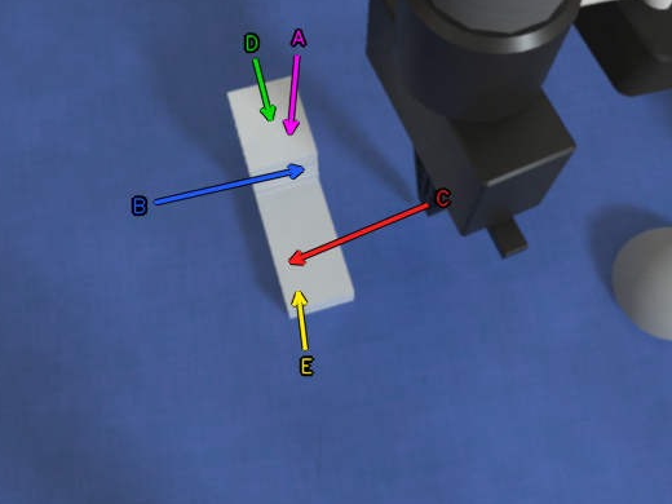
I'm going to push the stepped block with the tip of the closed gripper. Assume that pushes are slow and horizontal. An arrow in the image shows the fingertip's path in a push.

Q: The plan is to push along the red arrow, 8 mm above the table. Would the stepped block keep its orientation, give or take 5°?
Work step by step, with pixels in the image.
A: The push goes from (426, 205) to (291, 261).
In the image, it goes mostly left.
The center of mass is at (284, 177). Projected to the push's height, it's at (285, 185).
The push's line passes below the center of mass.
Pushing left, below the center of mass, turns it clockwise.
Answer: No
